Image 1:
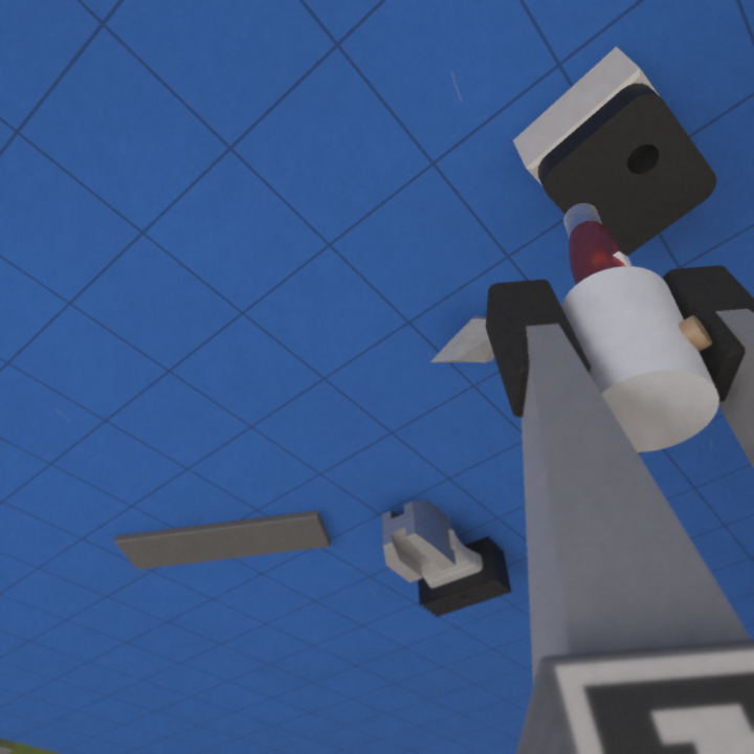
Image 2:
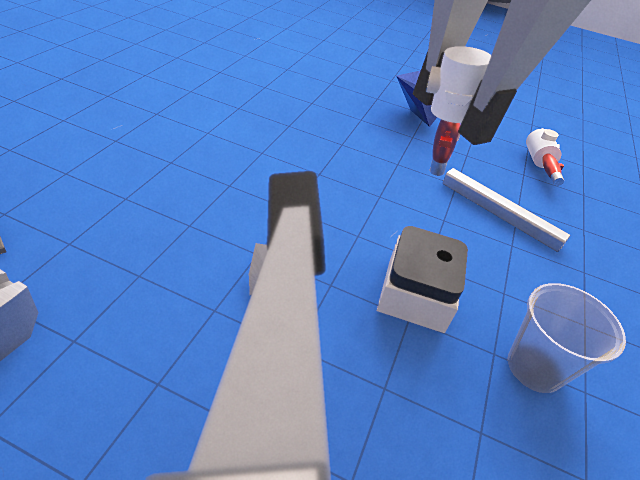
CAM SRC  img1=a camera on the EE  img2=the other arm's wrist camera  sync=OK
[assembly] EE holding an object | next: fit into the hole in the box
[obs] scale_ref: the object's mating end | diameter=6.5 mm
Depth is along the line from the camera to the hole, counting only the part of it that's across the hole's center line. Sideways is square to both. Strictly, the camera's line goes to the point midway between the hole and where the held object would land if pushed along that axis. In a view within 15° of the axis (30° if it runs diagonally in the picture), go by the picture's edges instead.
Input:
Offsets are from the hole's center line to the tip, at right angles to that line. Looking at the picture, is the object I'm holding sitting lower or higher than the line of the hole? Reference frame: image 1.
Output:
higher
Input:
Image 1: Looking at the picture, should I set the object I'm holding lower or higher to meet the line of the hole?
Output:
lower
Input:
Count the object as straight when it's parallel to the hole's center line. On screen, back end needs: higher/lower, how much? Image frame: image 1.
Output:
Higher, 4°
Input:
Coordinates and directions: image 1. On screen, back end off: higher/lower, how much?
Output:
Lower, 4°
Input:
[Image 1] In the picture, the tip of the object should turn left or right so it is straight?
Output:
left
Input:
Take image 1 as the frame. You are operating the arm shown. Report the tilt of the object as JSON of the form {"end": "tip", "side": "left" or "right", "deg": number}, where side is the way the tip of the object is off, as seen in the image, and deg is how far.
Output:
{"end": "tip", "side": "right", "deg": 3}
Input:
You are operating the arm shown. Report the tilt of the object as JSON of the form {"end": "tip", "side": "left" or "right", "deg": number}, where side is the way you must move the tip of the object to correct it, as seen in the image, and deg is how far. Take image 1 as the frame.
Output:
{"end": "tip", "side": "left", "deg": 3}
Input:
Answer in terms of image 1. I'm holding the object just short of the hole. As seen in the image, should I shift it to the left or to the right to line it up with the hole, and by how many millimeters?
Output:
To the right, 23 mm
